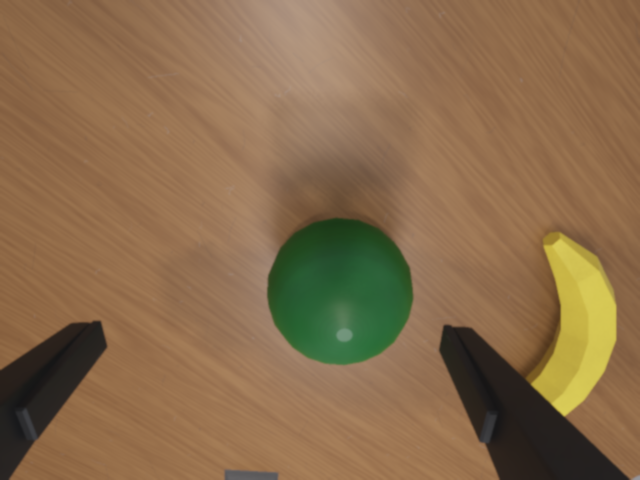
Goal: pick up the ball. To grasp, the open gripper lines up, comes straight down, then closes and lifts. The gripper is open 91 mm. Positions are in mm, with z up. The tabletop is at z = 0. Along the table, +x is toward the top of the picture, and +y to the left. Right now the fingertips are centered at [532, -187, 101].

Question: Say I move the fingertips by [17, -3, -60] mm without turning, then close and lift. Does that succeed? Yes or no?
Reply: No

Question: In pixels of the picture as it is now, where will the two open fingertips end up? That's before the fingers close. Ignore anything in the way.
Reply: [179, 203] and [407, 207]

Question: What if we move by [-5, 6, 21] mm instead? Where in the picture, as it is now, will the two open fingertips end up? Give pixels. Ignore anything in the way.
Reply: [38, 411] and [440, 414]

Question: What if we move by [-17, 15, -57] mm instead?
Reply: [147, 280] and [360, 283]
